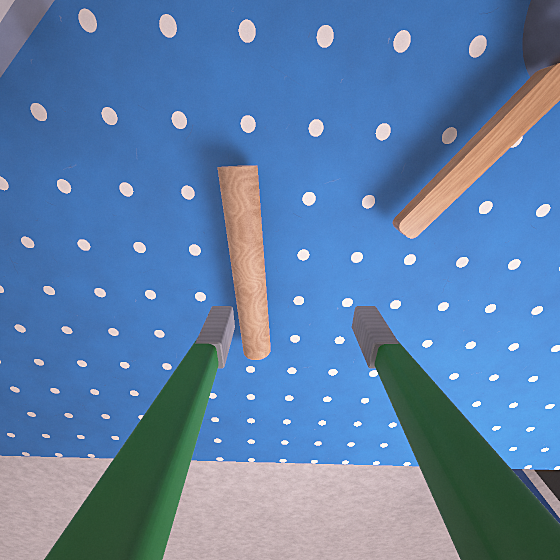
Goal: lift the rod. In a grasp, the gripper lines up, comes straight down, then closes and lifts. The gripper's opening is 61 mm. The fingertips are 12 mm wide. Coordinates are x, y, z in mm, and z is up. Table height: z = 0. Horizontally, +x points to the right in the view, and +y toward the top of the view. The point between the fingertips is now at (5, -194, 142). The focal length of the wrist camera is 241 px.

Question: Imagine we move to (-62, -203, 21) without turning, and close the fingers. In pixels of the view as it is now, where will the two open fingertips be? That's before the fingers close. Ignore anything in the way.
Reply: (187, 251) and (249, 251)

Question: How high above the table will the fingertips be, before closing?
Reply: 21 mm

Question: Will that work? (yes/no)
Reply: no

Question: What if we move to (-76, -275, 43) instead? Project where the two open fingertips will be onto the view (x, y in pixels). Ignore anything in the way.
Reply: (178, 324) and (237, 324)

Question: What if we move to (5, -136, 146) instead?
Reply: (219, 200) and (376, 200)

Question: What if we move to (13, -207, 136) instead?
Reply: (251, 331) and (360, 331)

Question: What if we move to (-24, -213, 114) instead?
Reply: (199, 315) and (292, 315)

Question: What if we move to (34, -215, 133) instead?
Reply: (290, 337) and (394, 337)

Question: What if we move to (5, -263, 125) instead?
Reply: (246, 382) and (332, 382)

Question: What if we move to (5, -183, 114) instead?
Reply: (240, 274) and (343, 274)
